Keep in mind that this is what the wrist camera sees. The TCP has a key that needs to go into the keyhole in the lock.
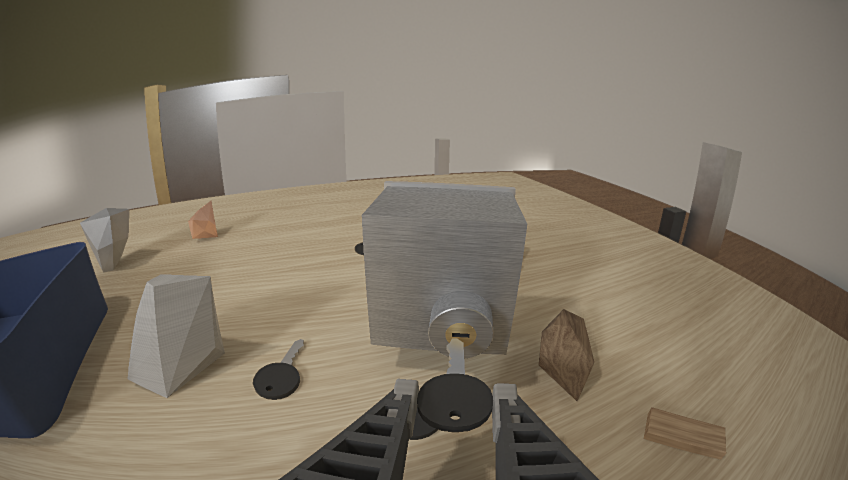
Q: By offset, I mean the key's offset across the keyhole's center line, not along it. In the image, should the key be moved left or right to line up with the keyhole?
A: Right
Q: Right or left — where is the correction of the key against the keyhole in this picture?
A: Right
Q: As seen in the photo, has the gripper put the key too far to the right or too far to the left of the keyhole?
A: It has put it too far to the left.
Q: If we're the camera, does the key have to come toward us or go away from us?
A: toward us
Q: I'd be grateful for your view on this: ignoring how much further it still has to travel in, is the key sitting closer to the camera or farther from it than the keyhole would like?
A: farther
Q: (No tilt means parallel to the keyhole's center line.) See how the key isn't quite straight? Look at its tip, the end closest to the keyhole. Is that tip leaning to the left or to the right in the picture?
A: Left
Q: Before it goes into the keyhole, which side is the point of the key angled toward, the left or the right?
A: It's angled toward the left.
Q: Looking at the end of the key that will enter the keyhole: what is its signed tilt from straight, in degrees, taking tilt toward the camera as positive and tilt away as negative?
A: -3°
